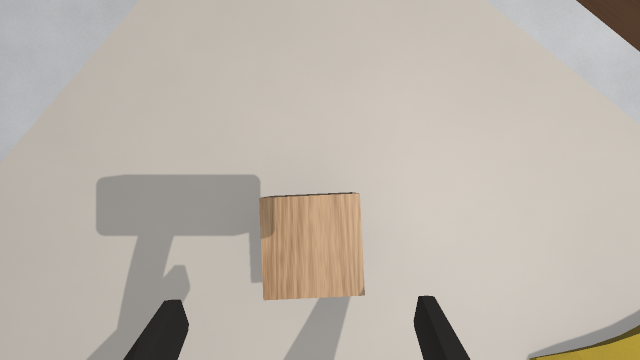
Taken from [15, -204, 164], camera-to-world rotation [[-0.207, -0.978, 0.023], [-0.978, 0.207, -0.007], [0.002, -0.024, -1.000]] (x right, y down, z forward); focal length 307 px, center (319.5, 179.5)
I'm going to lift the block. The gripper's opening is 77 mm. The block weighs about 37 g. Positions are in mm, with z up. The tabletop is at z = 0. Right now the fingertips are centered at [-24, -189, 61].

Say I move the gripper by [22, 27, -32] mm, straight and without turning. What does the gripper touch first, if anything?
The block

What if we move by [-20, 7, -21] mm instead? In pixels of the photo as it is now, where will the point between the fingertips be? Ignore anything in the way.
[297, 342]

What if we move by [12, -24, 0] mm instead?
[364, 259]

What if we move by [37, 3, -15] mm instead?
[274, 201]

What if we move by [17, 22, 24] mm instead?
[197, 299]
